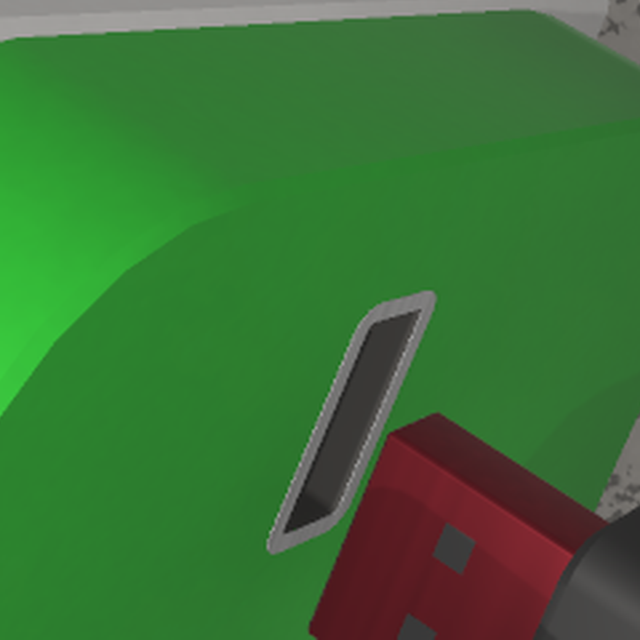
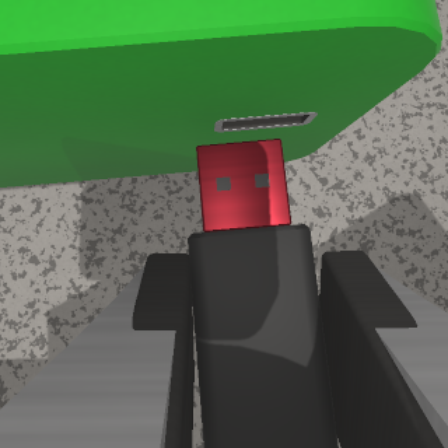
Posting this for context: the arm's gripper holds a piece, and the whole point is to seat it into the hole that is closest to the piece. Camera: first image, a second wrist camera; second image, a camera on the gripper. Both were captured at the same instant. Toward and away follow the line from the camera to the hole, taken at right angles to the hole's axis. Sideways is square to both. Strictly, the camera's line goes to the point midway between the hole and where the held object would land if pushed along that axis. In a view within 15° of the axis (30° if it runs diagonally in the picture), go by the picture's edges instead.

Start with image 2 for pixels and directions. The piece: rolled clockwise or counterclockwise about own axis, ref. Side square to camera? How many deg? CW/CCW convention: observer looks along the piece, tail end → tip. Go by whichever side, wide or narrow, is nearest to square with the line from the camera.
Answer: Clockwise, 5°
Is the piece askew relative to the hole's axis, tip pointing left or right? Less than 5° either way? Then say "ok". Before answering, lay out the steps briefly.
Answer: Tip at (237, 144)
30 mm back along its center line: (260, 367)
If it were straight, that would be at (261, 368)
The difference has a component of 0.7 px left
At about 7.68 px/mm, that's 0.7 / 7.68 = 0.1 mm
Its tail end leans asin(0.1 / 30) = 0° that way
Final answer: ok
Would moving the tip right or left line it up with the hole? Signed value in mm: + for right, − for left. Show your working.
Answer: Tip at (237, 144), hole at (264, 122)
Gap along the axis ≈ 2.9 mm
Pushed straight in, it lands at (235, 125)
Its miss has a component of 28.9 px left
Scale that way ≈ 6.94 px/mm
Offset = 28.9 / 6.94 = 4.2 mm
Final answer: +4.2
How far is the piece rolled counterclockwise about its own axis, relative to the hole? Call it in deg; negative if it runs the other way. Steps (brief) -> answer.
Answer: Across its tip, its midline runs from (196, 148) to (279, 141)
Matched to the hole, that would run from (196, 148) to (278, 141)
So it's rolled about 2° counterclockwise
Final answer: +2
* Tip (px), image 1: (370, 519)
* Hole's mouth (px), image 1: (352, 420)
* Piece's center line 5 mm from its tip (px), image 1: (448, 572)
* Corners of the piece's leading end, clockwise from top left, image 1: (387, 429), (437, 408), (354, 604), (302, 633)
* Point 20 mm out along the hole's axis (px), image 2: (281, 264)
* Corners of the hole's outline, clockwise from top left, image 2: (223, 121), (310, 114), (302, 123), (221, 130)
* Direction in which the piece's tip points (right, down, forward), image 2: [-0.08, -0.98, 0.18]
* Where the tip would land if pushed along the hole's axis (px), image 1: (326, 489)
